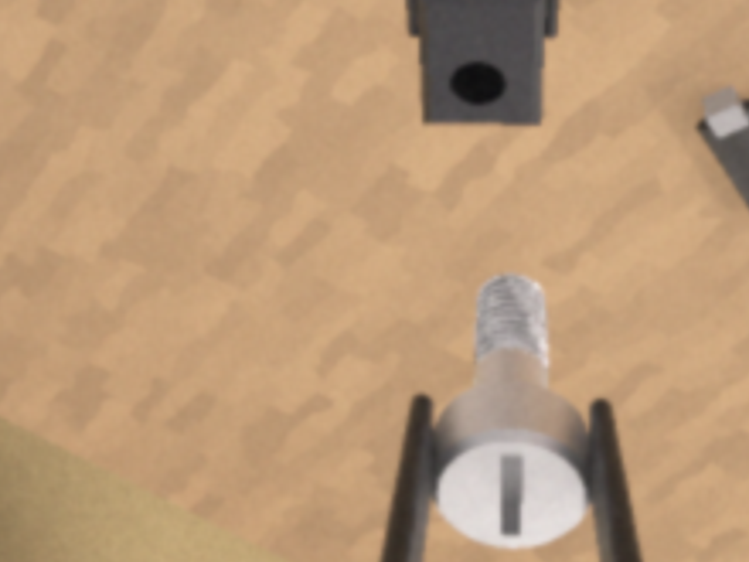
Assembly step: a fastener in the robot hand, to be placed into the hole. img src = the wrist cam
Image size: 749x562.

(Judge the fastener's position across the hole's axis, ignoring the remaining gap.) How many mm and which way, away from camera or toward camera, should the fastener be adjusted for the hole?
1.7 mm away from the camera.
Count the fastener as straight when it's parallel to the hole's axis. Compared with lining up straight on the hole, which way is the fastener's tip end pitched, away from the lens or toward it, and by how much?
Away from the lens, 9°
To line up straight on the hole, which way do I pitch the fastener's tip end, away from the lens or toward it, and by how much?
Toward the lens, 9°
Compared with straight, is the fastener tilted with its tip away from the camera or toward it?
It's tilted with its tip away from the camera.
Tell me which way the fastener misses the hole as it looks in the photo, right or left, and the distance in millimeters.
Right, 6.9 millimeters
